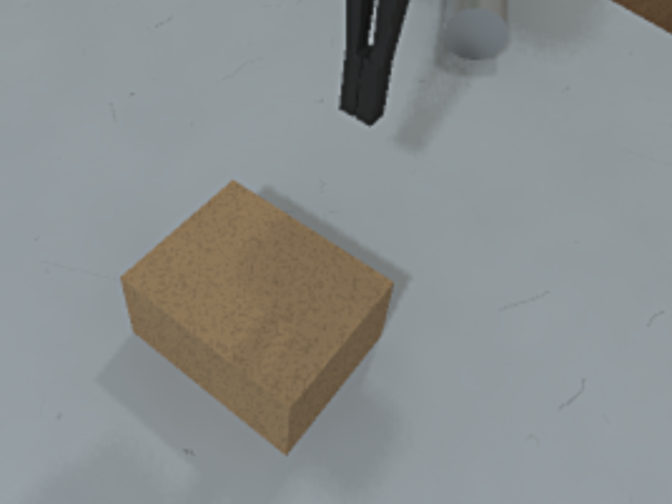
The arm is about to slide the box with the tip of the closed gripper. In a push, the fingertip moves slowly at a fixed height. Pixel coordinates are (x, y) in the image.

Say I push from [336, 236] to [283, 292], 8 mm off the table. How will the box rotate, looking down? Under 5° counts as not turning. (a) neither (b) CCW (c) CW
a
